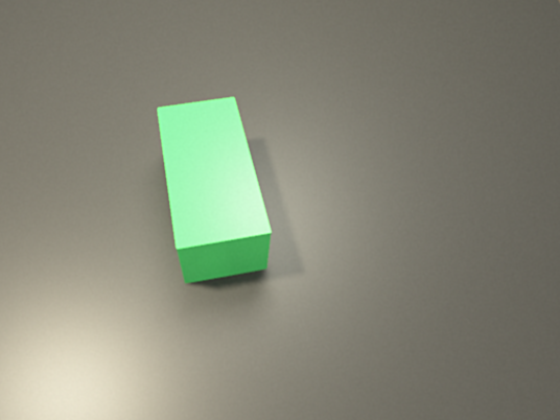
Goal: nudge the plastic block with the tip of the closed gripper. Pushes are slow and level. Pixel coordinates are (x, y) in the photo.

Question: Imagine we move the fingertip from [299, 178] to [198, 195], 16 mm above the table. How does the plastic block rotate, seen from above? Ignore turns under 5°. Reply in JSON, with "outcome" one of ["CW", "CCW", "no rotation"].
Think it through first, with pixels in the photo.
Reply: In the photo, it goes mostly left.
The center of mass is at [210, 185]. Projected to the push's height, it's at [211, 193].
The push's line passes through the center of mass.
Pushing left, through the center of mass, slides it with almost no turn.
Answer: {"outcome": "no rotation"}
